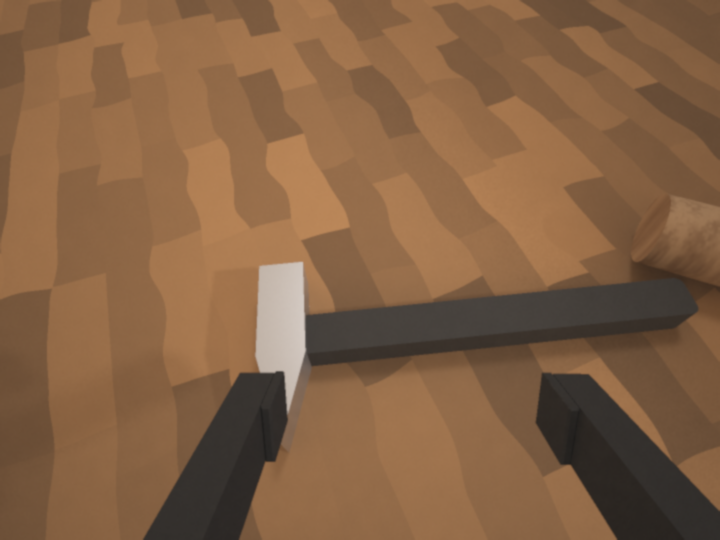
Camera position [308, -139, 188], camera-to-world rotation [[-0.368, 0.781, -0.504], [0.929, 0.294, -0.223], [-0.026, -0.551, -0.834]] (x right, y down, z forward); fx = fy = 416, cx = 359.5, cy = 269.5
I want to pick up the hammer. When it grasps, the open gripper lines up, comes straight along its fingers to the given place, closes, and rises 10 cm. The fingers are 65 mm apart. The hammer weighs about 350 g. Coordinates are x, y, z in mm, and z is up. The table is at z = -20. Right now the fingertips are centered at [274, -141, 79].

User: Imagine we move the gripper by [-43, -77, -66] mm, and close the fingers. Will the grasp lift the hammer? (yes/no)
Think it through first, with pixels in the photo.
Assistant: Open fingertips: [209, 297] and [343, 296]
Their height above the table: 34 mm
Way in: clear.
Between the pads: nothing. They close 6 mm to the side of it.
Answer: no

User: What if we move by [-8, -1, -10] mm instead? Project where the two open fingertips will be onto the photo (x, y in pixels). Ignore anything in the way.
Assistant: [300, 381] and [525, 382]

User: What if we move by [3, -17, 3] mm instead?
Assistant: [220, 380] and [471, 381]
